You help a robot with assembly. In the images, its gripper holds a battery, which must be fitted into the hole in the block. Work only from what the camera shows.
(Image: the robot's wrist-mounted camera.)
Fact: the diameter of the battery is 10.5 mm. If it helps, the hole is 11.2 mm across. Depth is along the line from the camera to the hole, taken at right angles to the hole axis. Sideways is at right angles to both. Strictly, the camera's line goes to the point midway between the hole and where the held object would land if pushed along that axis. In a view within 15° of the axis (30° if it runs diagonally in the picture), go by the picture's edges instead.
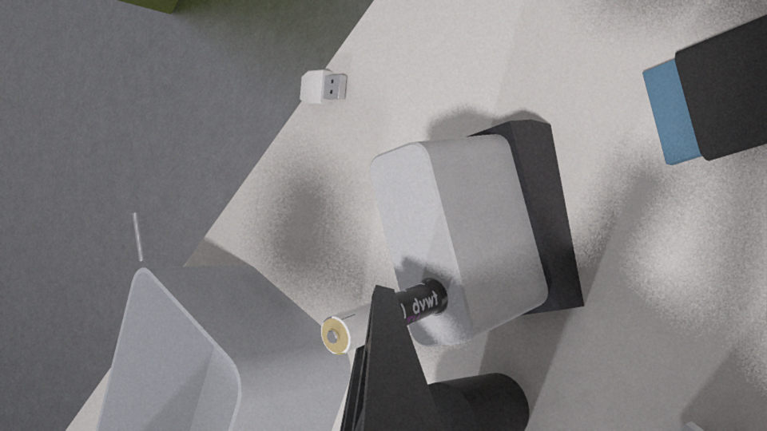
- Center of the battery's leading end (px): (429, 297)
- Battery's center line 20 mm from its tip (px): (390, 313)
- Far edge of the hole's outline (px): (419, 301)
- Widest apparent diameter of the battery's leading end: 32 px
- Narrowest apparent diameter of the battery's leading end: 25 px
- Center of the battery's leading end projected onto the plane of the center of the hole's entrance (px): (431, 296)
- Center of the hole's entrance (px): (432, 296)
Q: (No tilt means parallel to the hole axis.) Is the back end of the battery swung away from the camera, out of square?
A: No
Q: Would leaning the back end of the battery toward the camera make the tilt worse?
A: Yes
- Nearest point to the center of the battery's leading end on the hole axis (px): (429, 297)
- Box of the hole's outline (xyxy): [418, 279, 446, 314]
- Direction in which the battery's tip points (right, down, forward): [0.62, -0.14, 0.77]
